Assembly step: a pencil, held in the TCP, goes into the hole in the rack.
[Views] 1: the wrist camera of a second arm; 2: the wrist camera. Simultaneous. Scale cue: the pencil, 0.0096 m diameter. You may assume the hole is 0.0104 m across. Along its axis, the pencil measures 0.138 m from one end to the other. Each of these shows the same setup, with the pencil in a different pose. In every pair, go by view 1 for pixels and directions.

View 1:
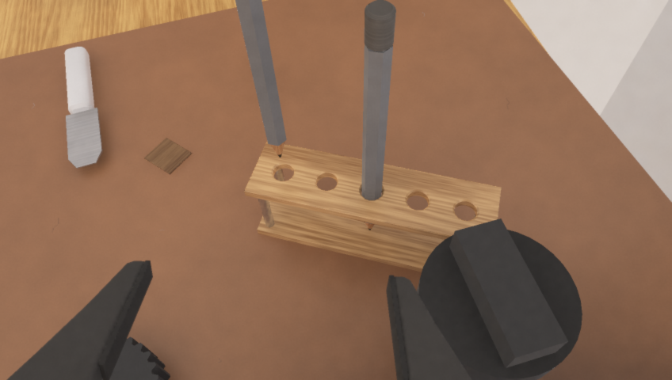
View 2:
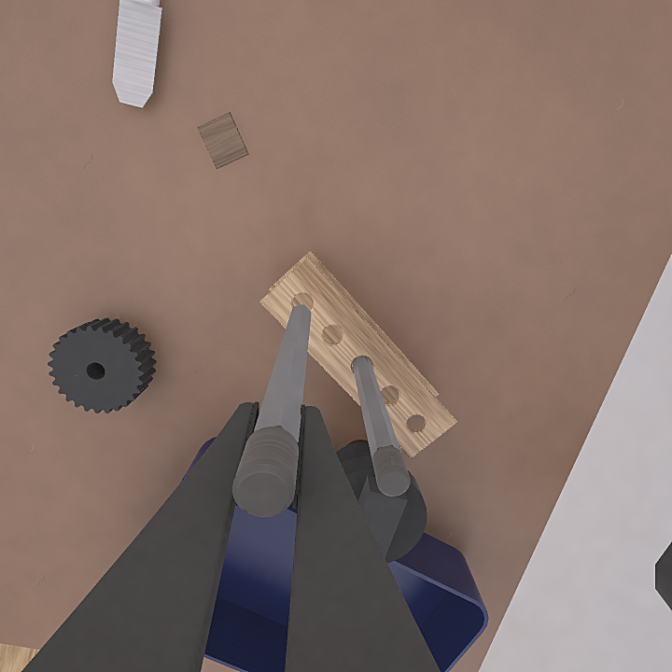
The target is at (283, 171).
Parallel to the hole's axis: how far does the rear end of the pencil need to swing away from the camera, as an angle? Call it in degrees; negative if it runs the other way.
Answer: 0
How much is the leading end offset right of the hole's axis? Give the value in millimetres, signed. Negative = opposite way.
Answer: 0.0
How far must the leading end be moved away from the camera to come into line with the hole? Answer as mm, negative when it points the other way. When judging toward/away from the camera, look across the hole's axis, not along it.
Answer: 0.0
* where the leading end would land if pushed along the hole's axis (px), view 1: (283, 171)
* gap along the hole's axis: 11.8 mm

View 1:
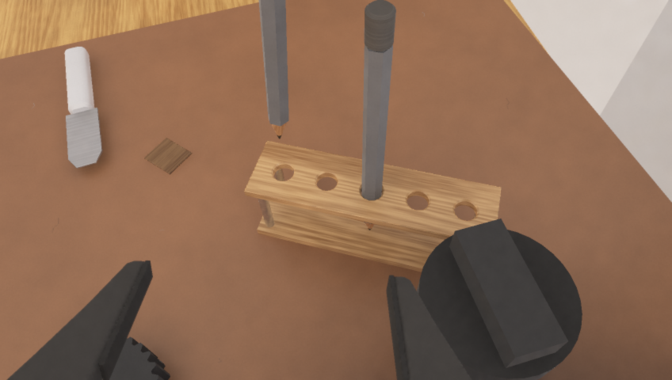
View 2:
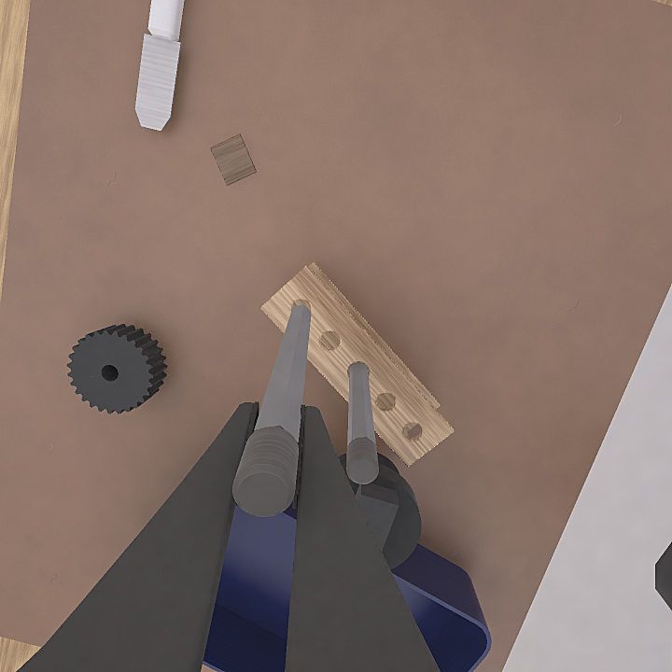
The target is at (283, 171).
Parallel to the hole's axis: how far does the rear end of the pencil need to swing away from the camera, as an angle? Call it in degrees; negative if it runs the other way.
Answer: 2
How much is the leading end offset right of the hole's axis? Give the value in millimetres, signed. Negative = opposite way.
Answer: 1.4
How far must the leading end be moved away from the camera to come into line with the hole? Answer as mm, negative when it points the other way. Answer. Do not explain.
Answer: -4.3
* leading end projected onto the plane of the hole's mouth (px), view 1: (284, 164)
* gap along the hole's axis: 20.1 mm

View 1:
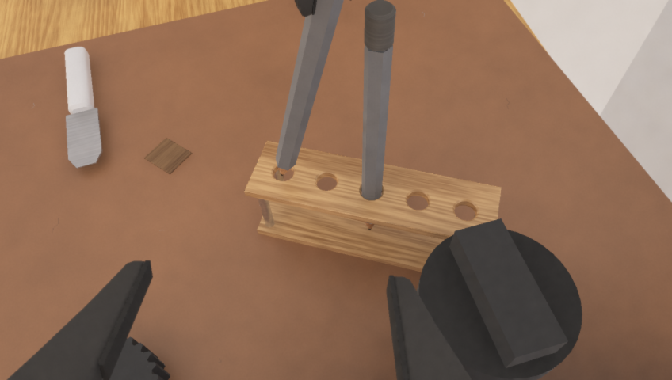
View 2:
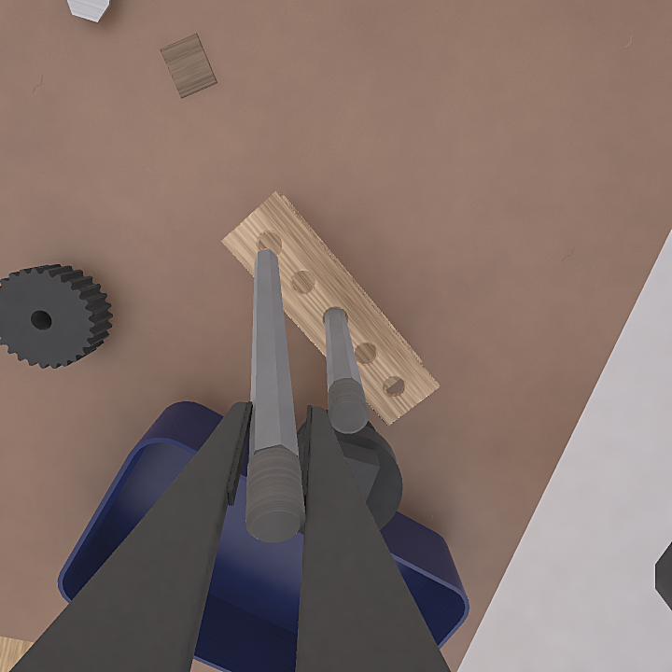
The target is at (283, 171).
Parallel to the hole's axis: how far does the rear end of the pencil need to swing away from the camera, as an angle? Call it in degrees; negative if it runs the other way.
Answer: 11
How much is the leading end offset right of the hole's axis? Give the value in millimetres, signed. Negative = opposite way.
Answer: -0.9
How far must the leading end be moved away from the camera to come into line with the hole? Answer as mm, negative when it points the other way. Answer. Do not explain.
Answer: 2.5
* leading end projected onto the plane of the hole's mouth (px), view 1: (282, 176)
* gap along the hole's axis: 0.9 mm

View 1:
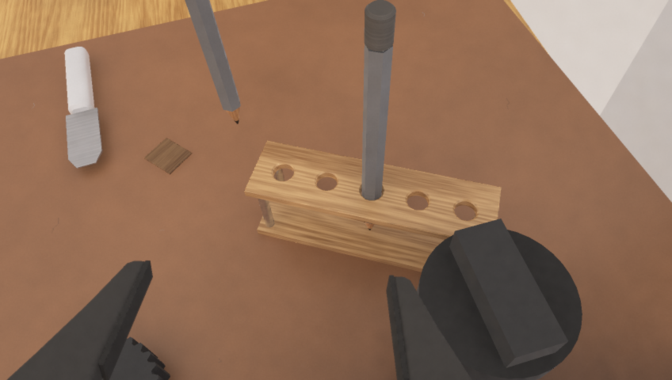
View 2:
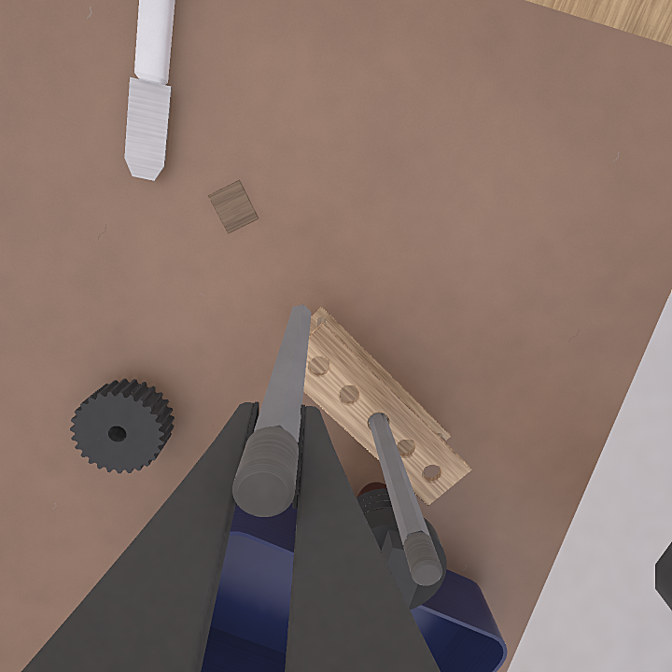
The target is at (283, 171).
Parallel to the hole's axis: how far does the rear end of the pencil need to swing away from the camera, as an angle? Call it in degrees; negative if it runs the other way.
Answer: 0
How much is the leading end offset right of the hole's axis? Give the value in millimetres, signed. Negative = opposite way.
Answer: -15.8
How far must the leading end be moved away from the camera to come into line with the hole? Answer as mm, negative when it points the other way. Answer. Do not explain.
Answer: -28.8
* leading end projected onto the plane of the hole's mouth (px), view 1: (241, 135)
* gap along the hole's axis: 9.4 mm
